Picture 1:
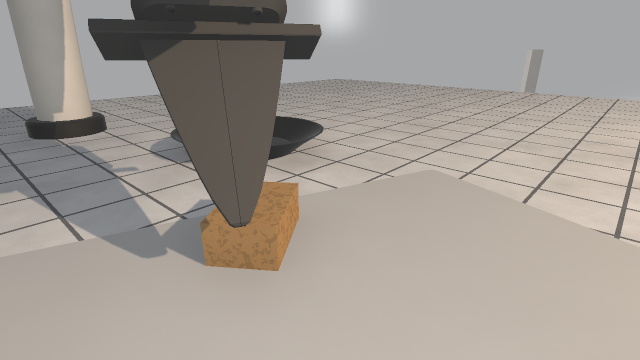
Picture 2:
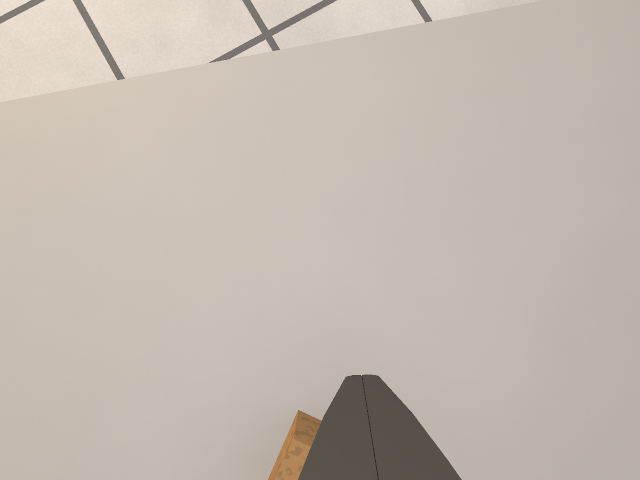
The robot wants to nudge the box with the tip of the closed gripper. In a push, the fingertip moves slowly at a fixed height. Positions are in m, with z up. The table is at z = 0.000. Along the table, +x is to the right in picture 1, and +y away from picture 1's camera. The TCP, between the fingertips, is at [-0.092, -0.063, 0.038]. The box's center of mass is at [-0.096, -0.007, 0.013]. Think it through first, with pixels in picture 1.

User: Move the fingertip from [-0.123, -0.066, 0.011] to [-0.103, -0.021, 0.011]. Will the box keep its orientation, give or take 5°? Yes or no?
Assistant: Center of mass: [256, 220]
Path: [173, 284] to [240, 234]
The line of the push goes through the center of mass.
That leaves almost no lever to turn it.
Answer: Yes
